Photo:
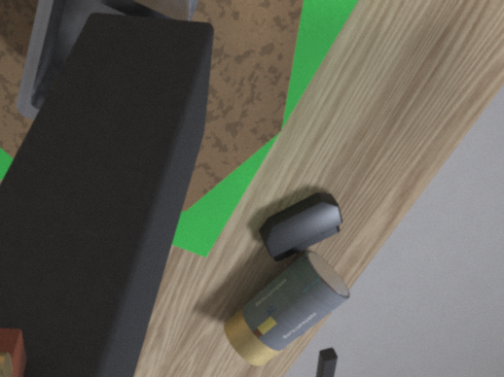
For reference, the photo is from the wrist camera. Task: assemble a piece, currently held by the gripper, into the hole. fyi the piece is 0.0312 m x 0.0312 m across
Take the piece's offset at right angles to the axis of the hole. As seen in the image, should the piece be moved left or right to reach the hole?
Left
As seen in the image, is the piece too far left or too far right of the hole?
Too far right
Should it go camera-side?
No.
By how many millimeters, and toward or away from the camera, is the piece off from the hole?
5 mm toward the camera.
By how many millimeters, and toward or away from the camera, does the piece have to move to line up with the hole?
5 mm away from the camera.
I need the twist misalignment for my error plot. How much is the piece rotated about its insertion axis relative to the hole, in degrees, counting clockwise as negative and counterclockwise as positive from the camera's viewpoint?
20°
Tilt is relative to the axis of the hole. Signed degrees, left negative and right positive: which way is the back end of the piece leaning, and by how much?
-5°
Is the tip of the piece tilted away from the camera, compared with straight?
No
